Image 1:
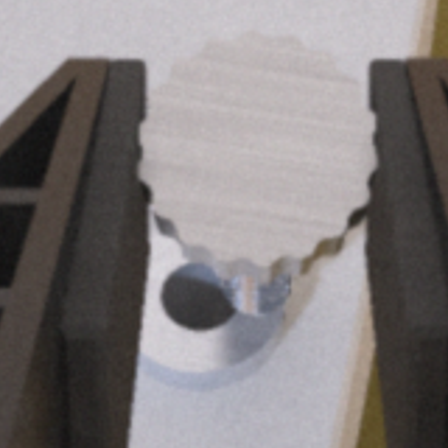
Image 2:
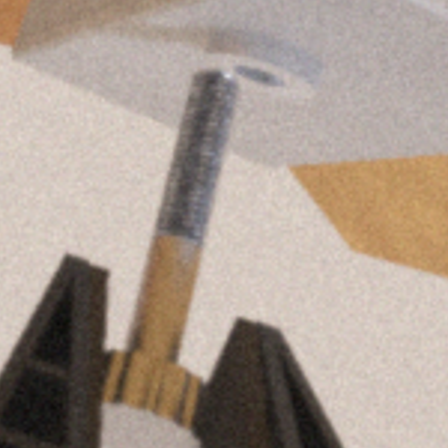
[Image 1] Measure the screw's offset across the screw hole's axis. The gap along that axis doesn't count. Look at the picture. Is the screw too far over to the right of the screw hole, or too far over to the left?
right

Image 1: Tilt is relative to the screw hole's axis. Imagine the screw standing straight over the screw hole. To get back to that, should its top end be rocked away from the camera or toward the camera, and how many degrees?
Away from the camera, 19 degrees.

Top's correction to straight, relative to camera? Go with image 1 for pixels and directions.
19° away from the camera.

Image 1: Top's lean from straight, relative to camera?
19° toward the camera.
